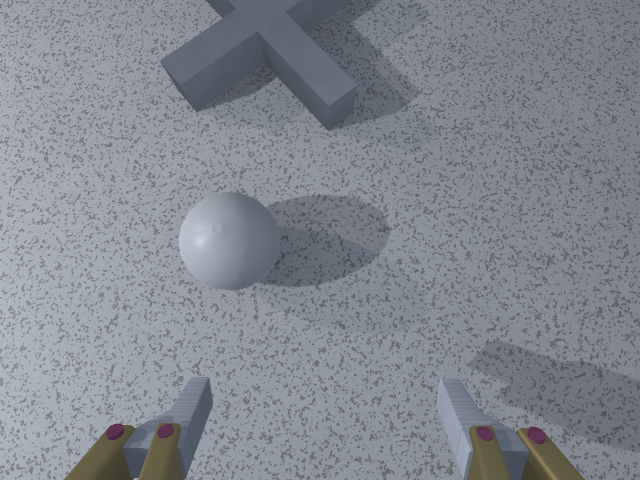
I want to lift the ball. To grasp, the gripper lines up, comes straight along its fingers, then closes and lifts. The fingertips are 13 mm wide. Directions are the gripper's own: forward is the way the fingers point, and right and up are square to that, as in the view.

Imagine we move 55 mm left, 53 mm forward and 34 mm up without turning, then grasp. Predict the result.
The fingers miss it, and close on air.

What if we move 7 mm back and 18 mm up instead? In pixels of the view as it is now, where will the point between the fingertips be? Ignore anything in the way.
(324, 365)

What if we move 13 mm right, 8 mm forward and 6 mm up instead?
(357, 364)

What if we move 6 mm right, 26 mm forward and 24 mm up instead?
(338, 299)

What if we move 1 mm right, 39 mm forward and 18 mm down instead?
(326, 358)
